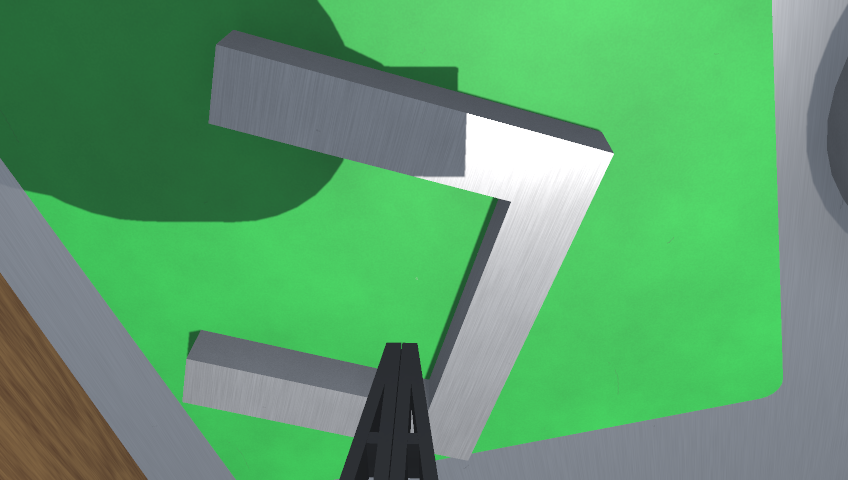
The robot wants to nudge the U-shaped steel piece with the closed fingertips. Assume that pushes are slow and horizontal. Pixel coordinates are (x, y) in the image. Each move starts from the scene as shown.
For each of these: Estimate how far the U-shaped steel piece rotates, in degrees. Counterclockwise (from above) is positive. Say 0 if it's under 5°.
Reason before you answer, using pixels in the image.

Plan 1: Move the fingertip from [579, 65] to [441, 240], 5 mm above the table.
Center of mass: [407, 289]
The line of the push goes through the center of mass.
That leaves almost no lever to turn it.
Answer: 0

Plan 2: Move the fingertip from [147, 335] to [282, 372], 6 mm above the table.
Center of mass: [407, 289]
Looking along the push, its line passes 70 mm right of the center of mass.
Pushing on the right turns it counterclockwise.
Answer: 15

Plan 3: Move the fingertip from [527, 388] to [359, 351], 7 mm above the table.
Center of mass: [407, 289]
Looking along the push, its line passes 42 mm left of the center of mass.
Pushing on the left turns it clockwise.
Answer: -27

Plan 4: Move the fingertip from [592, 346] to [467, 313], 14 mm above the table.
Center of mass: [407, 289]
Looking along the push, its line passes 2 mm left of the center of mass.
That leaves almost no lever to turn it.
Answer: 0
